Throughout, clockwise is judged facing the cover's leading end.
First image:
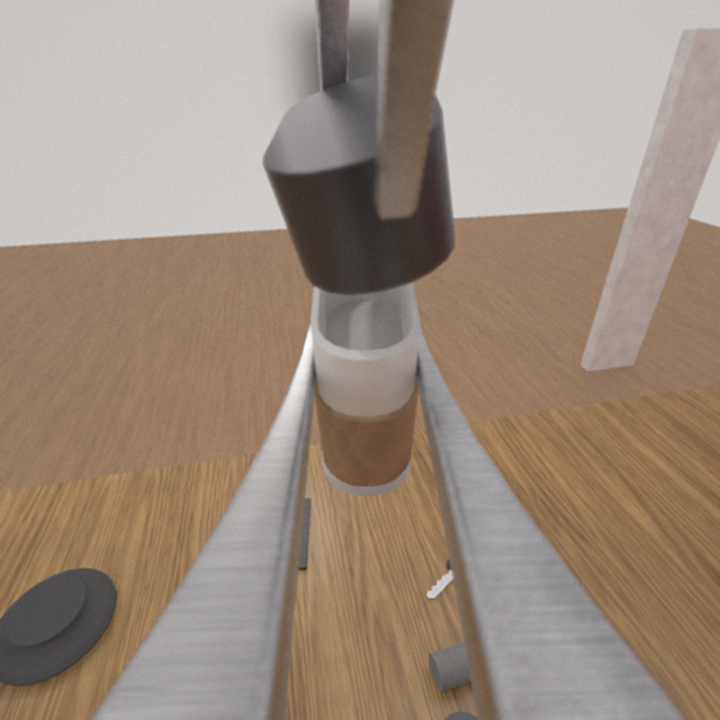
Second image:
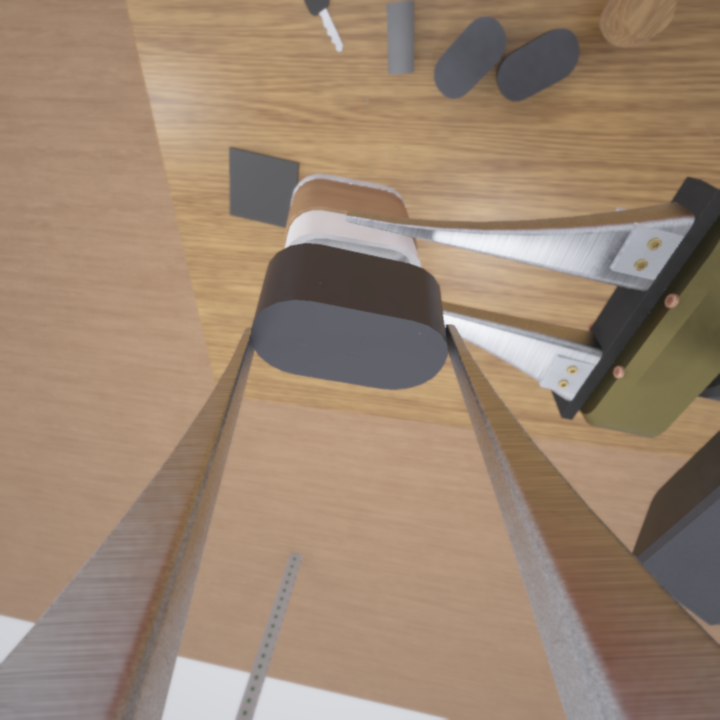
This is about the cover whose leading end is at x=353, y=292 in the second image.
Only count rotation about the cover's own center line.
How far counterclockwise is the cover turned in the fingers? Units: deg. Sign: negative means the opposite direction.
13
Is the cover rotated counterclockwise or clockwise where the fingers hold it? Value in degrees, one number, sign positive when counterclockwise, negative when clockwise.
13
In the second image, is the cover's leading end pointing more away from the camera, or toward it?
away
